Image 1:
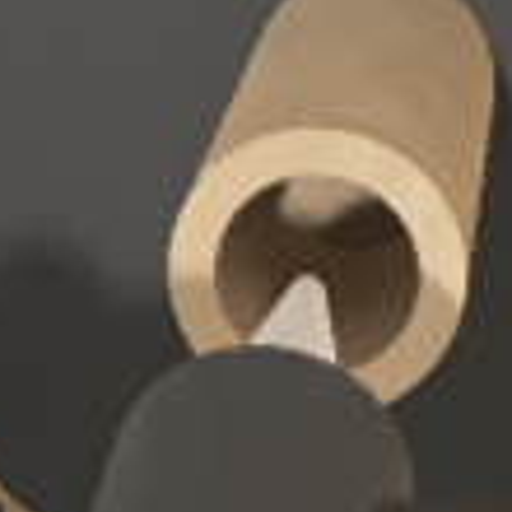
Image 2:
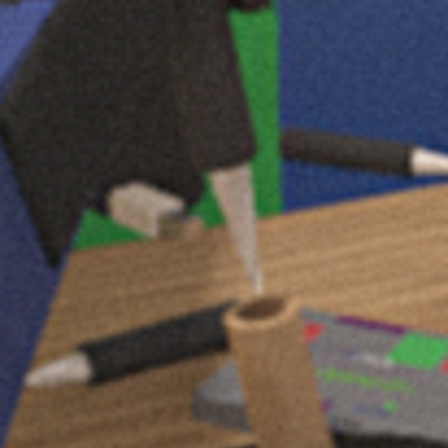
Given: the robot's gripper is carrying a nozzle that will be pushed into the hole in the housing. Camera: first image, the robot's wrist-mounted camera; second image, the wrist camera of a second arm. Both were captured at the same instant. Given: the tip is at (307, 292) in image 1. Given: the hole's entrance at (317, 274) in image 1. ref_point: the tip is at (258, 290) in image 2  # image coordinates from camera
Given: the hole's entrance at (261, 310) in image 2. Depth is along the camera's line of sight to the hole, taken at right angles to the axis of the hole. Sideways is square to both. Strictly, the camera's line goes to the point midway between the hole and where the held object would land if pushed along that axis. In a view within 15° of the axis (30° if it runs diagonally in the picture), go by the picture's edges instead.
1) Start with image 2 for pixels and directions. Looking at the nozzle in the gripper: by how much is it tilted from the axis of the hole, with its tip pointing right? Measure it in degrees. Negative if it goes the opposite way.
1.1
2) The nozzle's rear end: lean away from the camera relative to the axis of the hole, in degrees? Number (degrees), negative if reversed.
3.2
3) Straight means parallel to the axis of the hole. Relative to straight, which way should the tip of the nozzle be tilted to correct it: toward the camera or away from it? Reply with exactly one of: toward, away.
away
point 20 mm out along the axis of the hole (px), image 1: (284, 387)
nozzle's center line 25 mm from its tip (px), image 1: (264, 477)
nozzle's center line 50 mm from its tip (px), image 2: (198, 32)
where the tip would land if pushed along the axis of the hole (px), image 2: (262, 310)
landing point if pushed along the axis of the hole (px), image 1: (314, 270)
